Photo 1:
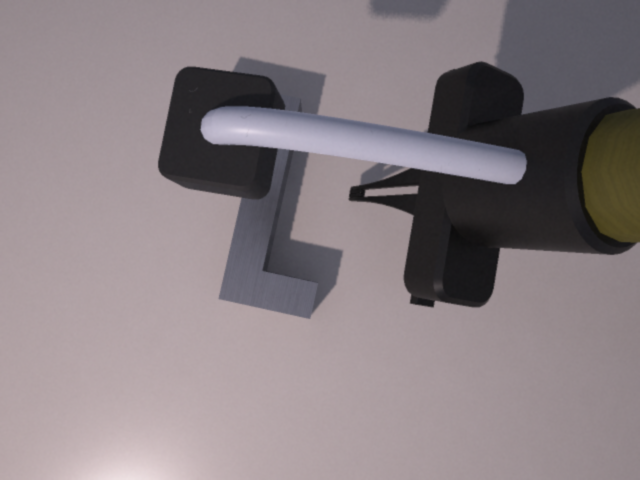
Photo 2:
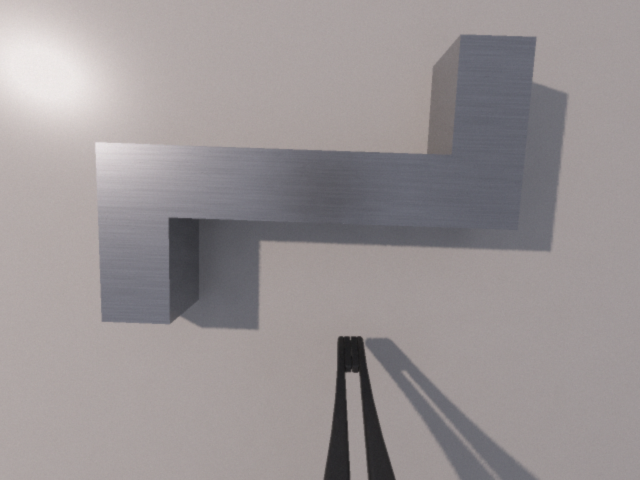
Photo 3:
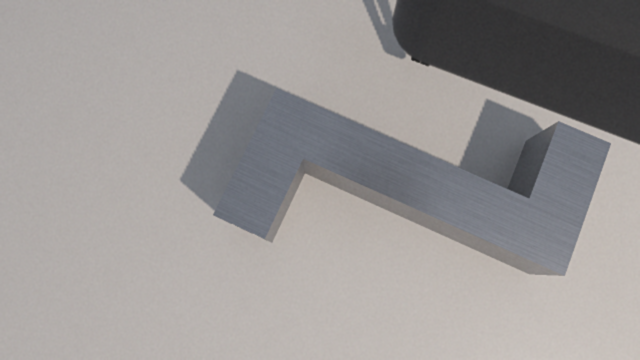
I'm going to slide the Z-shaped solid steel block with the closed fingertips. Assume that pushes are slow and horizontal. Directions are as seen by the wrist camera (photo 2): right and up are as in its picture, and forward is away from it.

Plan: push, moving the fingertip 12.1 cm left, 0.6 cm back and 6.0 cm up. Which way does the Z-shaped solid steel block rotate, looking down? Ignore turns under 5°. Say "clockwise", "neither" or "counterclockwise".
clockwise

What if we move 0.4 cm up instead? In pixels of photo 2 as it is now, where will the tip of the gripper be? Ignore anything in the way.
(350, 327)
